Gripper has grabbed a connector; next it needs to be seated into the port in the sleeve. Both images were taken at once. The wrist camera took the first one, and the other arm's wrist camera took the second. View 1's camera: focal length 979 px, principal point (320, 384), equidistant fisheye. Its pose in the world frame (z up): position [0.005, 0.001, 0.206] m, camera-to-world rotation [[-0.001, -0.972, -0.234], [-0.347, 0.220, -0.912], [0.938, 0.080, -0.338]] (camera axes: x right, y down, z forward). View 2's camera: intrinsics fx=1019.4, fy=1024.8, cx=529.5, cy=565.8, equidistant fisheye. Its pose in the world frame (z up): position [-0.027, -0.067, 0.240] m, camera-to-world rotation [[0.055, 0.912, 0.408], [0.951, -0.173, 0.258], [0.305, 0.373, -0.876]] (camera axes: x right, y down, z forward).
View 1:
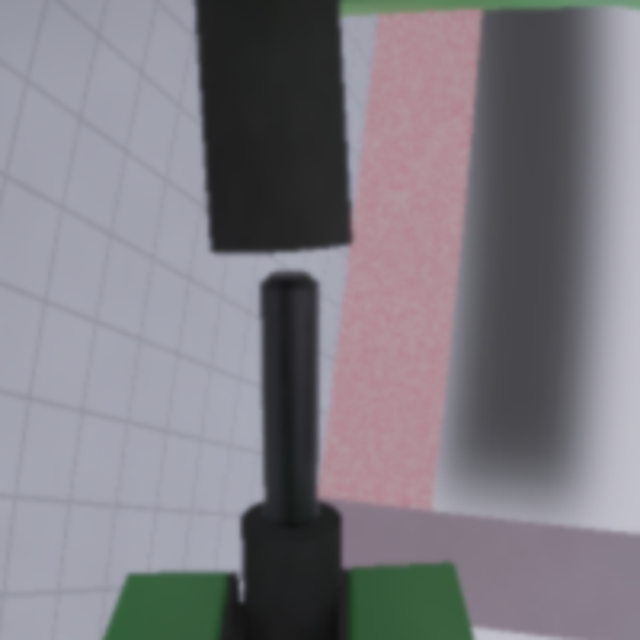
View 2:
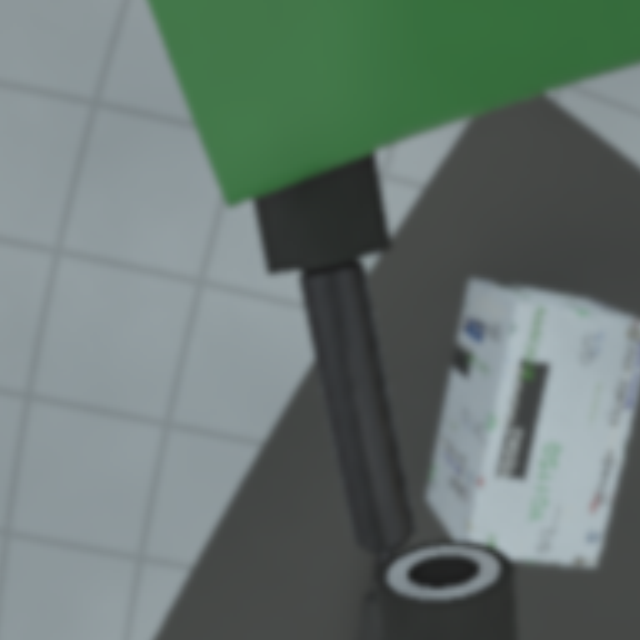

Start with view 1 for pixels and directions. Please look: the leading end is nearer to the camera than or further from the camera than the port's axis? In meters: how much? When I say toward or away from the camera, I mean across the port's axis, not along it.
0.0034 m further

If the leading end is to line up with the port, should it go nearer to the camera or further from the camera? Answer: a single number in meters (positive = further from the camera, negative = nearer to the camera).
-0.0034

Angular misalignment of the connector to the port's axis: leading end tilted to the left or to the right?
Right

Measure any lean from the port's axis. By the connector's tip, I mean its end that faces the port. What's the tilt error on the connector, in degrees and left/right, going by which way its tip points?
3° right

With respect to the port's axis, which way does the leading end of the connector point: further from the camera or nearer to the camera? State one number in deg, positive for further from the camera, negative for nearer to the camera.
-6

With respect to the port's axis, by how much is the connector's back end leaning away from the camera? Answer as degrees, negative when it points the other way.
6
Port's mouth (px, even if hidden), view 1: (281, 246)
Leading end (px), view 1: (289, 274)
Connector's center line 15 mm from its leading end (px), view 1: (291, 481)
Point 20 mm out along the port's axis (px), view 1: (300, 545)
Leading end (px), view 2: (387, 544)
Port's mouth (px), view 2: (443, 571)
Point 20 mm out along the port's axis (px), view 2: (415, 256)
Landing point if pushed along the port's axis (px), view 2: (390, 575)
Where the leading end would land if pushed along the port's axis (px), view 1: (287, 242)
